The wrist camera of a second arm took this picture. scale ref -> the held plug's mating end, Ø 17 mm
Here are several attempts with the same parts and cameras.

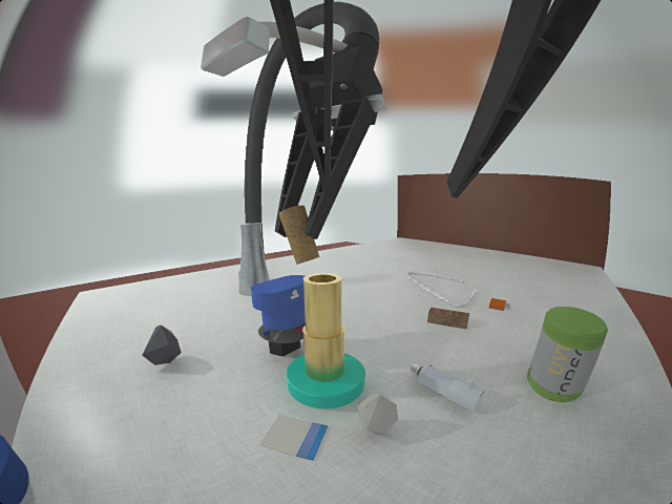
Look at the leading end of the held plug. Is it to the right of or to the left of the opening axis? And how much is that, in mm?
left, 9 mm
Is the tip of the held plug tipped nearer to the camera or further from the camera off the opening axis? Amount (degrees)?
nearer, 13°
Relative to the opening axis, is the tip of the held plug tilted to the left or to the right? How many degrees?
right, 17°
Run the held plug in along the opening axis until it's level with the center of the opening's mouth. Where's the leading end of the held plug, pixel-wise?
(308, 275)
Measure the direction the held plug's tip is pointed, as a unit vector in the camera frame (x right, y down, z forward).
[0.31, 0.95, -0.02]

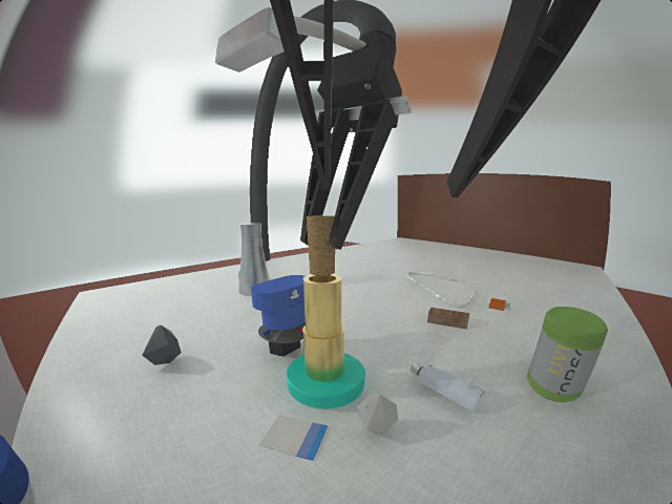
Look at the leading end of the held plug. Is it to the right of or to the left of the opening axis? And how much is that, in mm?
0 mm
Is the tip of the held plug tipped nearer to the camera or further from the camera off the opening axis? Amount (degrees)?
0°
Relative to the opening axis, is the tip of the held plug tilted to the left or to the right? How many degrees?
0°
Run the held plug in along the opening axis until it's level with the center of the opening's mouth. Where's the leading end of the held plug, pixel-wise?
(322, 278)
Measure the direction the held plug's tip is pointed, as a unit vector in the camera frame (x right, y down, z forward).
[0.01, 0.98, 0.19]

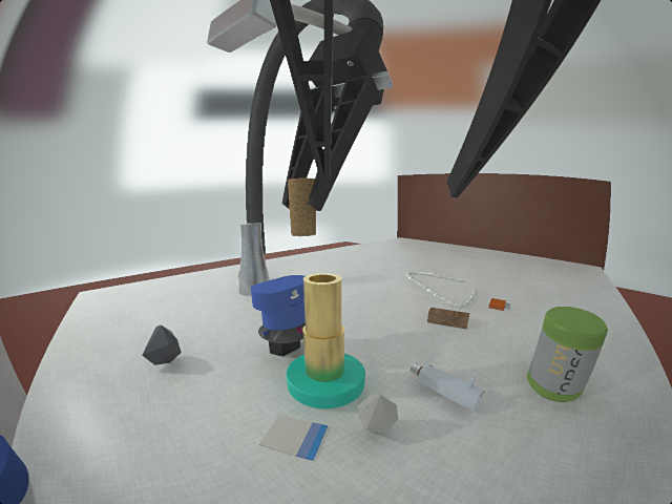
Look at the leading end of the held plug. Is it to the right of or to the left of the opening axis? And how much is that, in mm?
left, 11 mm
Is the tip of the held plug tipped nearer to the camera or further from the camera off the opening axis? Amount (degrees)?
0°
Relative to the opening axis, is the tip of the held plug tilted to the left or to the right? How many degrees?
0°
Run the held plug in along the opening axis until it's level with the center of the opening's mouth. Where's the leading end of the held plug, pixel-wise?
(304, 276)
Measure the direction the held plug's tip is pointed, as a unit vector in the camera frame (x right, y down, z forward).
[0.01, 0.98, 0.19]

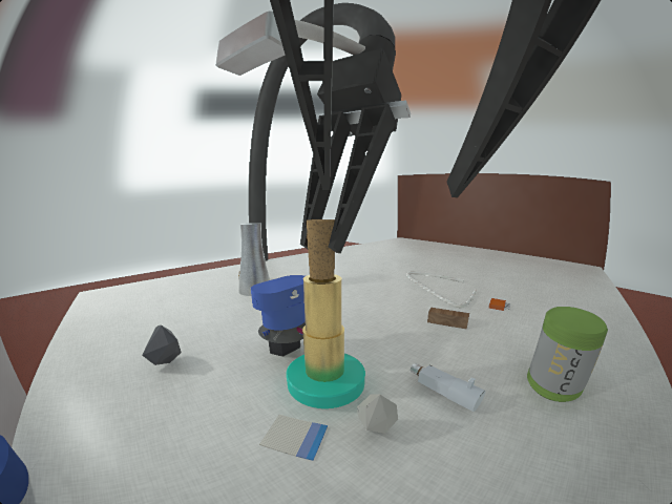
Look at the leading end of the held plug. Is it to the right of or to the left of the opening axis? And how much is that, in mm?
0 mm
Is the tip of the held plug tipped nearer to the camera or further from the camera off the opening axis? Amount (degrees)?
0°
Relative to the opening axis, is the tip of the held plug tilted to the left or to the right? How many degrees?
0°
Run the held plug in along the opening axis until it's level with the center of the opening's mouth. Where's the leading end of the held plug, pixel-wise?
(322, 278)
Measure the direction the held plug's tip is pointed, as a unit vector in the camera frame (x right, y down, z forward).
[0.01, 0.98, 0.19]

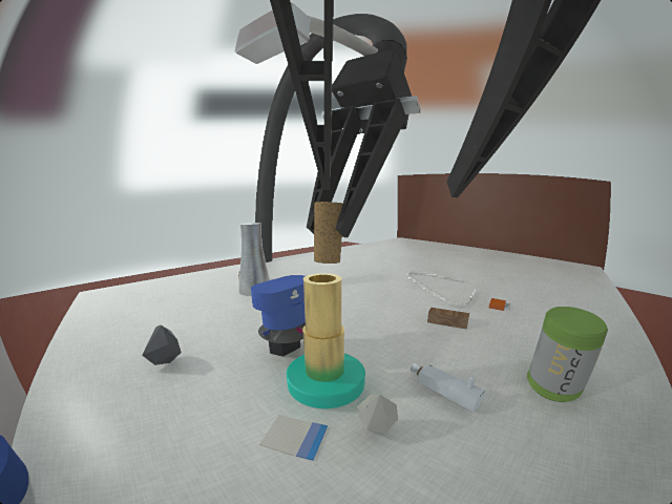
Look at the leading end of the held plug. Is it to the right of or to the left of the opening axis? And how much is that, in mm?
right, 3 mm
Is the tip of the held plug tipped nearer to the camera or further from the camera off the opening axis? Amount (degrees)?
nearer, 5°
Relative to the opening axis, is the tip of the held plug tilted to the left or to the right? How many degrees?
left, 3°
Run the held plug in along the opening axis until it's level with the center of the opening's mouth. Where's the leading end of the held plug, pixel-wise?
(327, 280)
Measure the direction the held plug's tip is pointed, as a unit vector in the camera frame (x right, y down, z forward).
[-0.04, 0.99, 0.10]

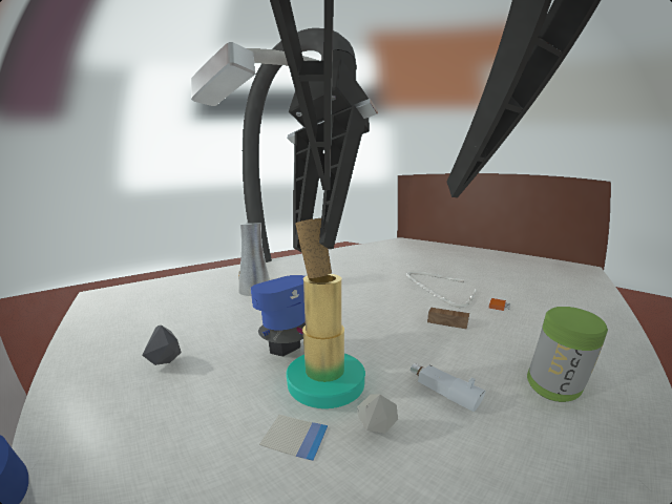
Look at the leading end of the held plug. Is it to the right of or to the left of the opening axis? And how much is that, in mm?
left, 2 mm
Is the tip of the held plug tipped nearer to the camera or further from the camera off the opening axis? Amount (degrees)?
nearer, 8°
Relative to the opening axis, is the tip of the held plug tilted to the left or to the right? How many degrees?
right, 10°
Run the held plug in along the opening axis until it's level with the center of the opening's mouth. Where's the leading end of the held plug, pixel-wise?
(319, 278)
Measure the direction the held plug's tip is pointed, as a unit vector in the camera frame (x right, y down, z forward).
[0.19, 0.98, 0.06]

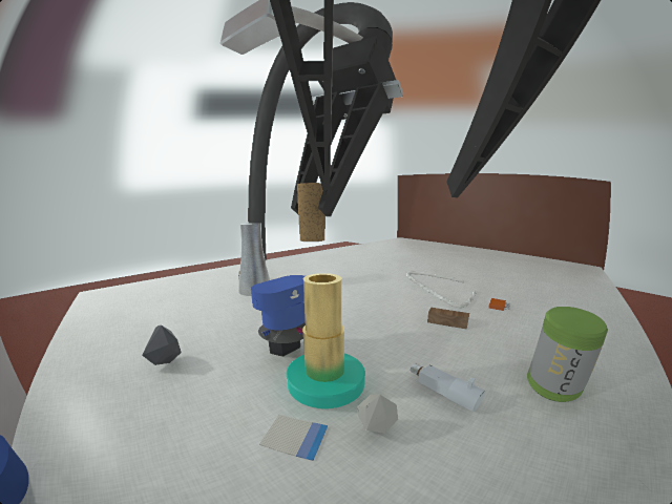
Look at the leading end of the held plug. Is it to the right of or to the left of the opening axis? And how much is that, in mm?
left, 6 mm
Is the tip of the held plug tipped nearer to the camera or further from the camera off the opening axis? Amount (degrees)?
0°
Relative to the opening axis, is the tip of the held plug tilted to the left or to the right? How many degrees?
0°
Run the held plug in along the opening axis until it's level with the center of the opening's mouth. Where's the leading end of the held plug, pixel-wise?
(313, 277)
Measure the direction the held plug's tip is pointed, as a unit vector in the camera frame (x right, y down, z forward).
[0.01, 0.98, 0.19]

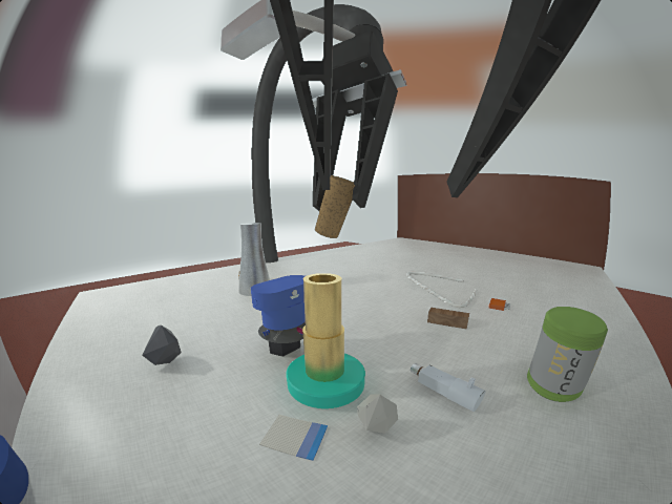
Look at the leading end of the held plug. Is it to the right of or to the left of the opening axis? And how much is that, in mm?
right, 3 mm
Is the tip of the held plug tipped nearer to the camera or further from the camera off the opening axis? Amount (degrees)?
further, 14°
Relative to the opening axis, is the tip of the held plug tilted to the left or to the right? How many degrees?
left, 18°
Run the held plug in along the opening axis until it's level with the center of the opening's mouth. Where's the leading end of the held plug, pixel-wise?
(327, 276)
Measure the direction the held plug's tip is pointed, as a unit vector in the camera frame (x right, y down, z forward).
[-0.31, 0.87, 0.39]
